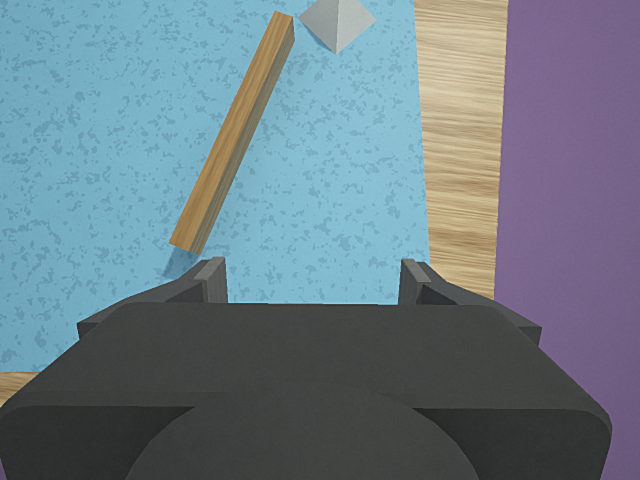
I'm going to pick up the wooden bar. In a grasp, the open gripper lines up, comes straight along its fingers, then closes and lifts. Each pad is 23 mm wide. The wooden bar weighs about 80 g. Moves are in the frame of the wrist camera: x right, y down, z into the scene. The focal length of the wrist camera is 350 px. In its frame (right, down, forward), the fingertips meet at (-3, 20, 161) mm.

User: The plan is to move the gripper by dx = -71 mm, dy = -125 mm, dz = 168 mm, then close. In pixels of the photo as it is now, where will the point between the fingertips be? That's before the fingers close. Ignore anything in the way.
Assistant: (241, 128)

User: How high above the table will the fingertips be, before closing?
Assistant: 11 mm

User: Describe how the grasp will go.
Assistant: It's held firmly, and lifts cleanly.
